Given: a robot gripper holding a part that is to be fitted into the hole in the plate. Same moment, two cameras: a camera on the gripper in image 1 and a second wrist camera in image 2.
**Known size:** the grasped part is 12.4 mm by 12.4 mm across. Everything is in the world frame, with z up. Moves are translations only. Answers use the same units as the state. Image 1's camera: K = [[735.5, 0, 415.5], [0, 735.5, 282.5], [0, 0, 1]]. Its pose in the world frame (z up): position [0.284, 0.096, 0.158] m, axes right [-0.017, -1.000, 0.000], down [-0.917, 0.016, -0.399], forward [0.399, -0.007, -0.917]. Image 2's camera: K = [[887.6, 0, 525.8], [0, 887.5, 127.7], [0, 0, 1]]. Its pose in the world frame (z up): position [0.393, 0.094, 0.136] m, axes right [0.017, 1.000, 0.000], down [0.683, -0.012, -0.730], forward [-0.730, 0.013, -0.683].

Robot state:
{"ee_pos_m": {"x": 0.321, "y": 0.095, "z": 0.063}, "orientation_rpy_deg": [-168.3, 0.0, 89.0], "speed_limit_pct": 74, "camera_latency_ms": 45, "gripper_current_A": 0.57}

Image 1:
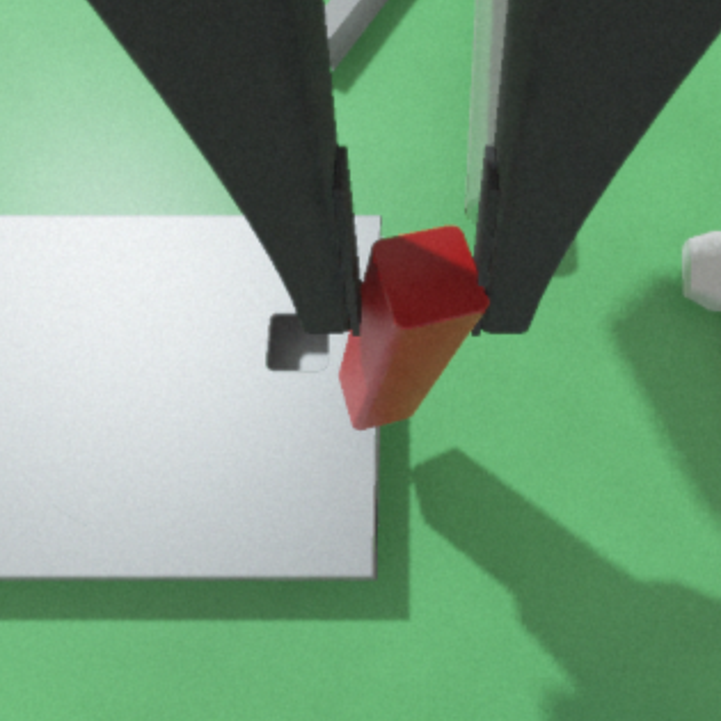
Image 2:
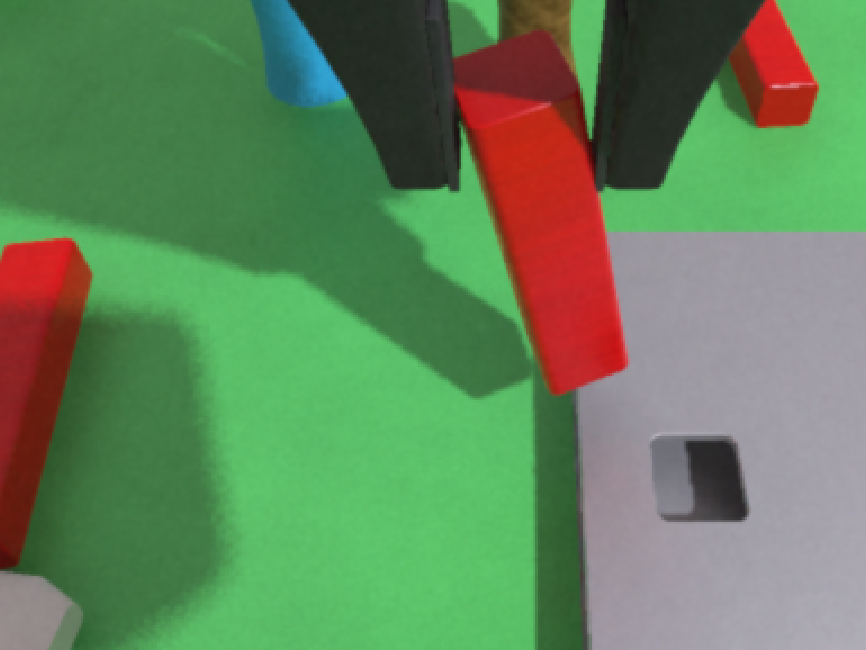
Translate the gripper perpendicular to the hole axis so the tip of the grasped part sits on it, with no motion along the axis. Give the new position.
{"x": 0.335, "y": 0.112, "z": 0.063}

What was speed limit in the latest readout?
74%
